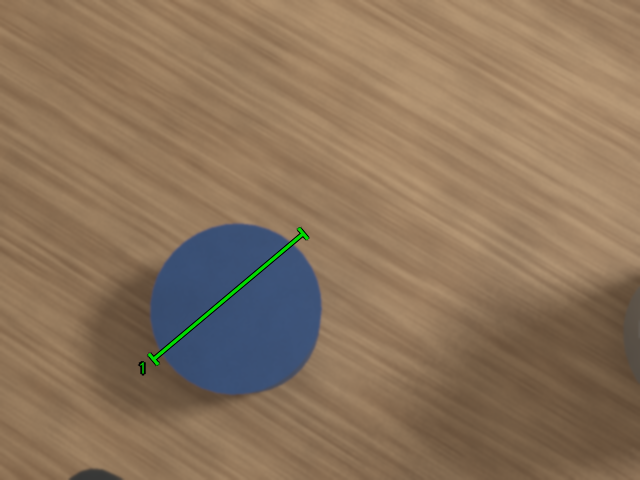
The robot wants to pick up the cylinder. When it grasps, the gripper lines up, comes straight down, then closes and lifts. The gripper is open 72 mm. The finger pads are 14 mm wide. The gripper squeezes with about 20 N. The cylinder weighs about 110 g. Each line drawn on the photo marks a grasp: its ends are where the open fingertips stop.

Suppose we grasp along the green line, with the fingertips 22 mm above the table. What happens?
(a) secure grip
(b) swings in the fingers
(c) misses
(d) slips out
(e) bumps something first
a
